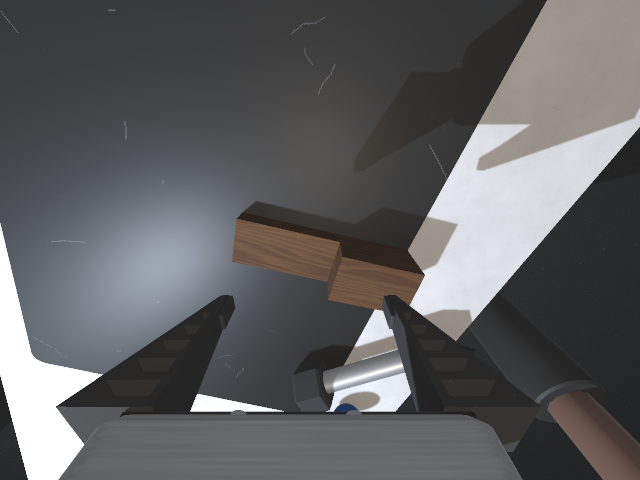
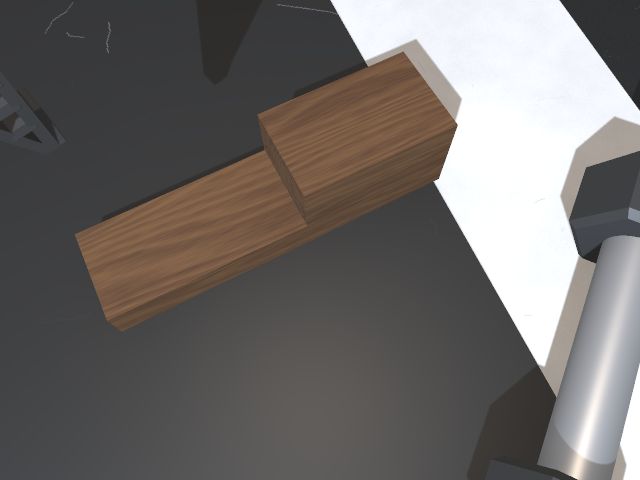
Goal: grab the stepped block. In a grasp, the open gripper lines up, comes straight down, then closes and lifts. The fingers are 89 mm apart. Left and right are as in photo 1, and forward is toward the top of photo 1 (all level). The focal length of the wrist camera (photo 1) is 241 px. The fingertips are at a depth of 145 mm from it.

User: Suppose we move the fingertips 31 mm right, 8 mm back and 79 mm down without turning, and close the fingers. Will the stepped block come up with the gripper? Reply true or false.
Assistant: false

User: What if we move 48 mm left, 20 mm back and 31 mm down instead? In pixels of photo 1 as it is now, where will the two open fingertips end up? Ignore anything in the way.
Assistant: [188, 296] and [306, 296]

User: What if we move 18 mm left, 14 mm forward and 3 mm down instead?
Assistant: [201, 279] and [353, 279]
